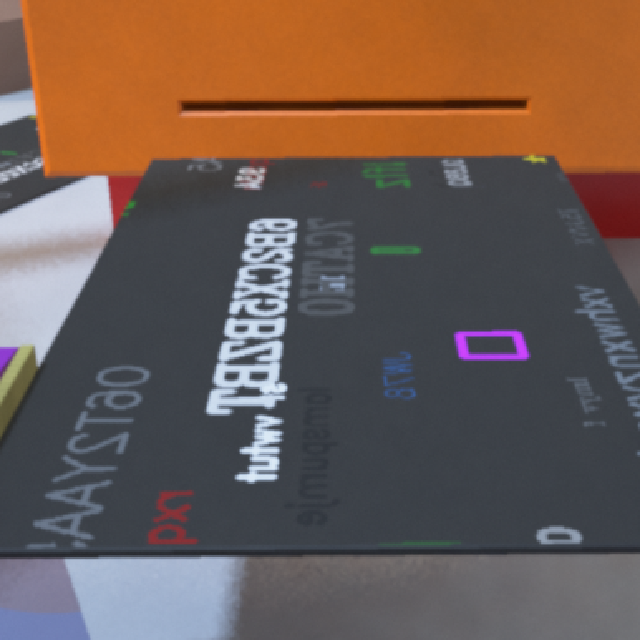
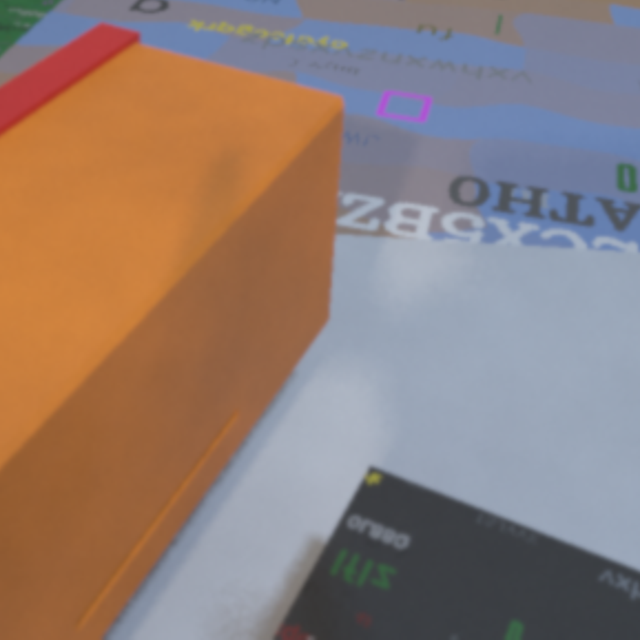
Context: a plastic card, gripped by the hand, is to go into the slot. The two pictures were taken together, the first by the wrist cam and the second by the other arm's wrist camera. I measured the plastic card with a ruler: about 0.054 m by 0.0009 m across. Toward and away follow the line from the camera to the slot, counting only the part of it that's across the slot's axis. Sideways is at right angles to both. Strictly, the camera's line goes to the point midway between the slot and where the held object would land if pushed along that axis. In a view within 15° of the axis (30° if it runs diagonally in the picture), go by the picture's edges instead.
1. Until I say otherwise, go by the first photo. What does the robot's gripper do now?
It's lined up and straight, so guide it straight in.
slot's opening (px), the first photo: (354, 106)
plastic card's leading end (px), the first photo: (353, 159)
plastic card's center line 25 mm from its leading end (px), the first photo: (354, 224)
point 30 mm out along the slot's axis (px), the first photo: (355, 163)
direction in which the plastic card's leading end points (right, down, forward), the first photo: [0.00, -0.46, 0.89]
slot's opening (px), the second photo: (165, 508)
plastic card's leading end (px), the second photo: (309, 572)
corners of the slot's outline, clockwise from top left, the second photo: (235, 412), (235, 418), (80, 626), (80, 620)
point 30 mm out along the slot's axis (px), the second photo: (316, 575)
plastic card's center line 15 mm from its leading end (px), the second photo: (392, 608)
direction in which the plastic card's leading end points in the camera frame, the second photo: [-0.89, -0.24, 0.38]
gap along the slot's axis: 28.8 mm
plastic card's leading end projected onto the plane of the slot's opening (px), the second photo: (165, 508)
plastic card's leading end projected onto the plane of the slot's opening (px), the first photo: (353, 105)
